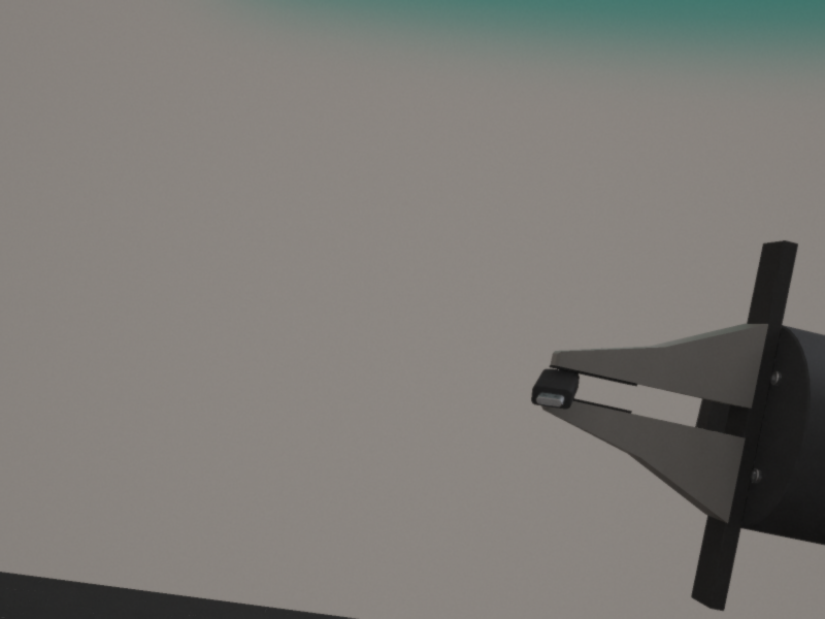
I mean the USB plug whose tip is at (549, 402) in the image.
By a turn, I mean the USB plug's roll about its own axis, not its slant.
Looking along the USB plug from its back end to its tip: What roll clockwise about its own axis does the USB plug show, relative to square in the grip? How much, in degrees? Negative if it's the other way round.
5
